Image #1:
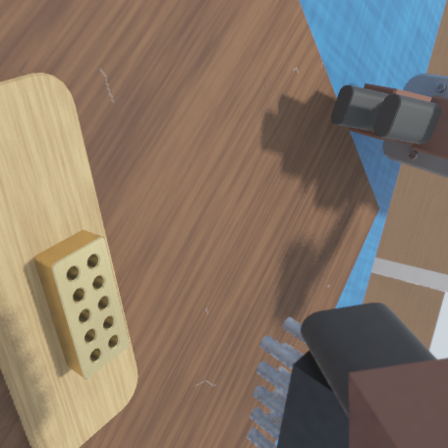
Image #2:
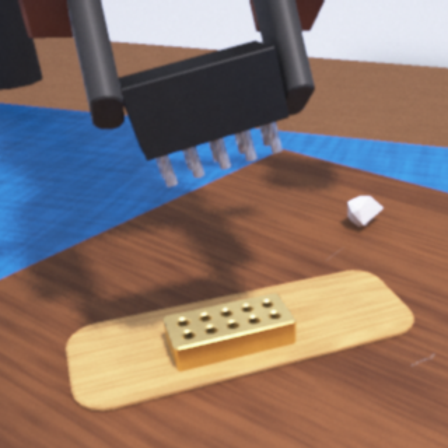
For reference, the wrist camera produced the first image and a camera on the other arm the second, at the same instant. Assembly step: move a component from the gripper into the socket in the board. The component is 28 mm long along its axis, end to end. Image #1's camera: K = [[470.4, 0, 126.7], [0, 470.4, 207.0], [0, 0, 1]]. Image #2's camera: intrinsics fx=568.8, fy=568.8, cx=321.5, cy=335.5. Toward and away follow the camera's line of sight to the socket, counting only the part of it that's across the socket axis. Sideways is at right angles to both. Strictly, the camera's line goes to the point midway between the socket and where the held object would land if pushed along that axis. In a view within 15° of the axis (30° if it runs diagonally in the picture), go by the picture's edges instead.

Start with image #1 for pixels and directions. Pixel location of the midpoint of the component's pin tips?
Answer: (267, 380)
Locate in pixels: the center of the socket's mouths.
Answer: (95, 309)
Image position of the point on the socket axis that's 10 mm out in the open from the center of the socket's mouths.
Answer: (115, 320)
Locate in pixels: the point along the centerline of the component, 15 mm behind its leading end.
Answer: (326, 424)
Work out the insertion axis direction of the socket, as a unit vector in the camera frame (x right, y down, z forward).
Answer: [-0.66, -0.18, 0.73]
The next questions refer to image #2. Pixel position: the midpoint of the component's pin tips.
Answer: (222, 163)
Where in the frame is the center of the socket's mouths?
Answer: (229, 318)
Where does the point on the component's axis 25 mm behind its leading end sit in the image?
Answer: (196, 73)
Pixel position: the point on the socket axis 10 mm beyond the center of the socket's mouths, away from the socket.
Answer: (227, 295)
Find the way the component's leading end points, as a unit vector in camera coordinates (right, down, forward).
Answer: [0.18, 0.78, 0.60]
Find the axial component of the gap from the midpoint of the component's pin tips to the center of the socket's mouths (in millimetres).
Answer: 59.7 mm
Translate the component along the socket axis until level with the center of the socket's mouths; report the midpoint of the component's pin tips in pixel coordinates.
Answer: (235, 326)
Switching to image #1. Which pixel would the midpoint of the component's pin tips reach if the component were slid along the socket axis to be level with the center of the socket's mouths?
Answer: (107, 300)
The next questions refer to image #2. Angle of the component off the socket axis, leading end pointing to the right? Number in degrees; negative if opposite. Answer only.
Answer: +11.6
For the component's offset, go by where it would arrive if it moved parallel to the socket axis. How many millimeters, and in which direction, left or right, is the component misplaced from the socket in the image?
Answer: 1.7 mm, right
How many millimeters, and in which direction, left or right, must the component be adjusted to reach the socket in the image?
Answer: 1.7 mm, left
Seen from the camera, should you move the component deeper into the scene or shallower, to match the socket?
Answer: Deeper
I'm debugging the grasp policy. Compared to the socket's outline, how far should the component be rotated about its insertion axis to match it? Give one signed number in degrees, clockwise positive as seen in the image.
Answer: -1.5°
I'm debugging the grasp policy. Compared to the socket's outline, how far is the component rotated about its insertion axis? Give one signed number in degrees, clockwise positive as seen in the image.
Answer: 1.5°
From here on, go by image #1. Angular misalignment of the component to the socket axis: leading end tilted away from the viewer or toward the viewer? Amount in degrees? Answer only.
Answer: toward, 5.7°
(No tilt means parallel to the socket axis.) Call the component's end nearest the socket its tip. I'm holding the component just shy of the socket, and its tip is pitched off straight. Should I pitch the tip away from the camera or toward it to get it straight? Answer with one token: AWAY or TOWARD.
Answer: AWAY
